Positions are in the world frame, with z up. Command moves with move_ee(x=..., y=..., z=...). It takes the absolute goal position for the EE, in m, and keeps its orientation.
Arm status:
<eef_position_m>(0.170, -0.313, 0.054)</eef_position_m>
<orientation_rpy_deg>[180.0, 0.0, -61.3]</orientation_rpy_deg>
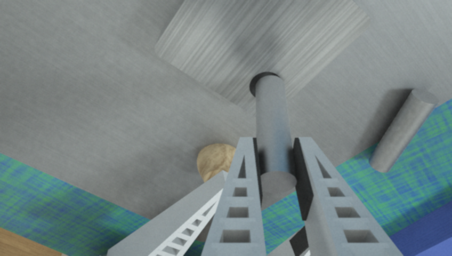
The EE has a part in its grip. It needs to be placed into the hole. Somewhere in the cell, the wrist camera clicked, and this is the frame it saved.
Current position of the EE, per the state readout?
(0.170, -0.313, 0.054)

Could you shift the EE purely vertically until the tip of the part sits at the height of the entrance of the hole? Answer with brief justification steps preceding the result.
Now at (0.170, -0.313, 0.054)
Move by (0.000, 0.000, -0.001)
x: 0.170 + 0.000 = 0.170
y: -0.313 + 0.000 = -0.313
z: 0.054 - 0.001 = 0.053
Answer: move_ee(x=0.170, y=-0.313, z=0.053)

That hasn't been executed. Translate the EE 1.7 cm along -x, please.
move_ee(x=0.153, y=-0.313, z=0.054)
